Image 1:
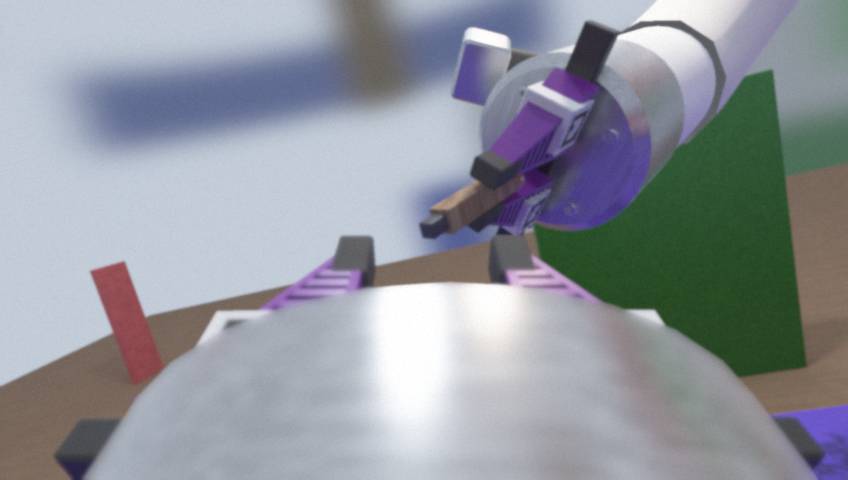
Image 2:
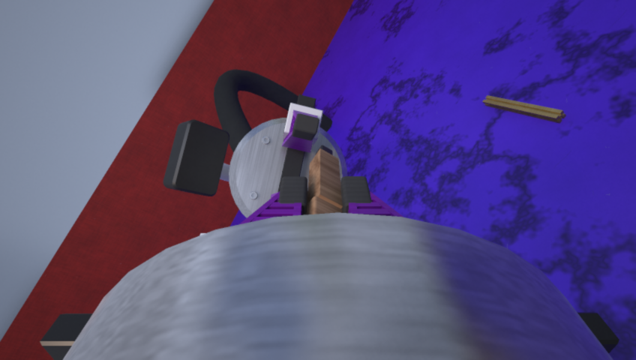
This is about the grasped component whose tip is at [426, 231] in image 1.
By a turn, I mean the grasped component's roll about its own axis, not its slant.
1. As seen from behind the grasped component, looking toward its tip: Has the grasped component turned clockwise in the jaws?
Yes
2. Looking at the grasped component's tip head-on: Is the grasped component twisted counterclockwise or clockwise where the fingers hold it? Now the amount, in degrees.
32° counterclockwise
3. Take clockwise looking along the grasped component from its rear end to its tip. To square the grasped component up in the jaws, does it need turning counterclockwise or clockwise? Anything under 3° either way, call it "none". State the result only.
Counterclockwise
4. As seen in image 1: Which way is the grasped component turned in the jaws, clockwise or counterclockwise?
Counterclockwise
